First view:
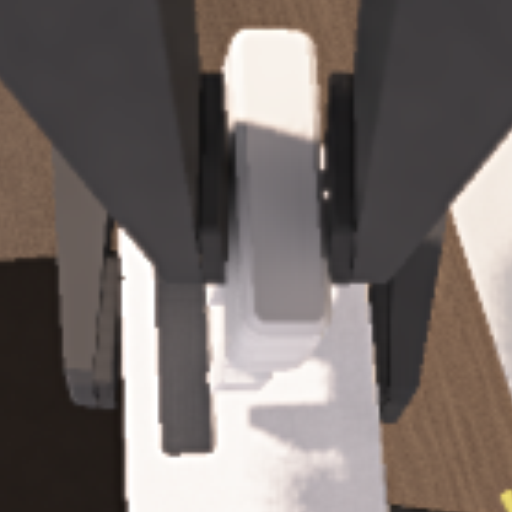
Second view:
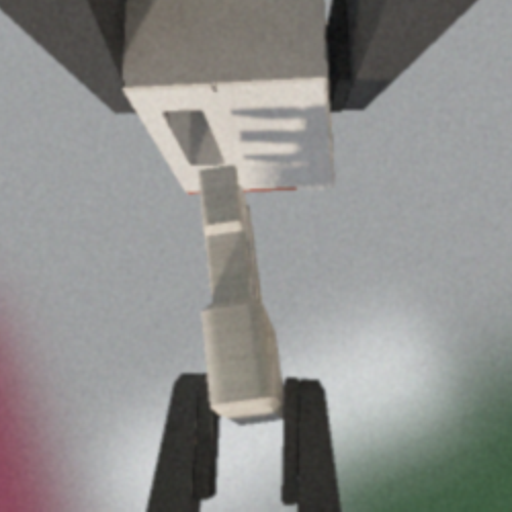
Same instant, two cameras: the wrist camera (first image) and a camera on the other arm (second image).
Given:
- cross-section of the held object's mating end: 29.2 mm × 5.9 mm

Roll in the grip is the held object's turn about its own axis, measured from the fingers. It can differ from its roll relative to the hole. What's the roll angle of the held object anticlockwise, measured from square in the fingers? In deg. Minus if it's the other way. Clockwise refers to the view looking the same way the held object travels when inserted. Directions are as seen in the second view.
3.0
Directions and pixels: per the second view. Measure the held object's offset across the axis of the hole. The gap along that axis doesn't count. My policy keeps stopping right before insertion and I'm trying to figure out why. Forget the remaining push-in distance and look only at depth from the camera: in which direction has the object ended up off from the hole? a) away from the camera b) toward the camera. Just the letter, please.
b
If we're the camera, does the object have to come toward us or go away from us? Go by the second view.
away from us
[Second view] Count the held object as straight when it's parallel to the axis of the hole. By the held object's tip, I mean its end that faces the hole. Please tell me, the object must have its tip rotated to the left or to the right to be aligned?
To the right.
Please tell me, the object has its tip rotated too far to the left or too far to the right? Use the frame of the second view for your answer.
Too far to the left.
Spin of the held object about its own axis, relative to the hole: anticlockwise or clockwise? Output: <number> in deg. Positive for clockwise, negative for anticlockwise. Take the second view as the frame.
1.0
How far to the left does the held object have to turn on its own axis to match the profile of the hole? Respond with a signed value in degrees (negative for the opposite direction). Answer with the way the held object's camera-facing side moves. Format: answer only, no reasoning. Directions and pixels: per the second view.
1.0
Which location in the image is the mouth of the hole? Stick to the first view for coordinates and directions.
[183, 332]
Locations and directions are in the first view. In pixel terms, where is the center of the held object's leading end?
[230, 284]
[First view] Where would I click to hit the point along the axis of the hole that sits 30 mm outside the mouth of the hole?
[186, 253]
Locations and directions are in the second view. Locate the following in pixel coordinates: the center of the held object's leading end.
[225, 190]
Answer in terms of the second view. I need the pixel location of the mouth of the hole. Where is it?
[195, 140]
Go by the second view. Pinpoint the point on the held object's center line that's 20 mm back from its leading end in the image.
[240, 315]
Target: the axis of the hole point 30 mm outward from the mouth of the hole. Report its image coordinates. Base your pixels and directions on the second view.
[193, 320]
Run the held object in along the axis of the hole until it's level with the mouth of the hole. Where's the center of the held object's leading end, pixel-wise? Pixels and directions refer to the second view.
[225, 133]
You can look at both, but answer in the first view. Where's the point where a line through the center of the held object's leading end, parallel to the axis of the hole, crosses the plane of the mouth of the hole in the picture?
[227, 309]
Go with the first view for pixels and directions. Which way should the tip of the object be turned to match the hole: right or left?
Right
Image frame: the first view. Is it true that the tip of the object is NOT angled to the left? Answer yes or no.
no
